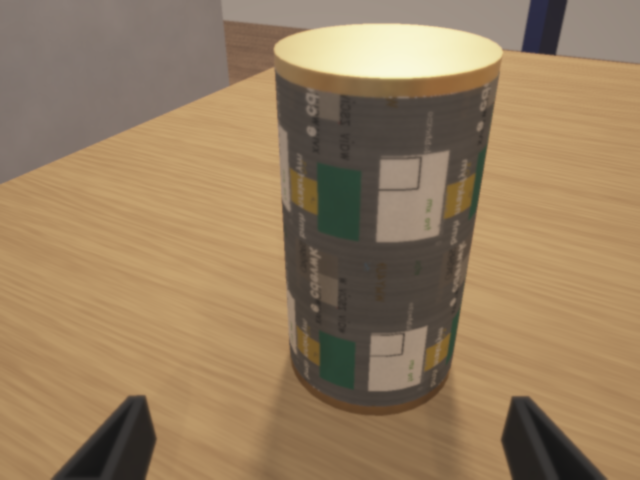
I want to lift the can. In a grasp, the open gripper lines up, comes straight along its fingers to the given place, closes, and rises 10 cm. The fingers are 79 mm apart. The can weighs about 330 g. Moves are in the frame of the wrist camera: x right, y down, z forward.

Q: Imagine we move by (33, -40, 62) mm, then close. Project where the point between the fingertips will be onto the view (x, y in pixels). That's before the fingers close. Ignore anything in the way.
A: (422, 238)

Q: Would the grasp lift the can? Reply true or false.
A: false

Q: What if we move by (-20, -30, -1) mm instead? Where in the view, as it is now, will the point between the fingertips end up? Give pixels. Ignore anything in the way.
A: (235, 283)

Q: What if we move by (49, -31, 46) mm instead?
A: (484, 267)

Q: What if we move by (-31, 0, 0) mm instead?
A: (189, 418)

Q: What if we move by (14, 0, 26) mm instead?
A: (378, 386)

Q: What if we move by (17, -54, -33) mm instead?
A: (434, 150)

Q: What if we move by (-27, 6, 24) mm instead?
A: (227, 411)
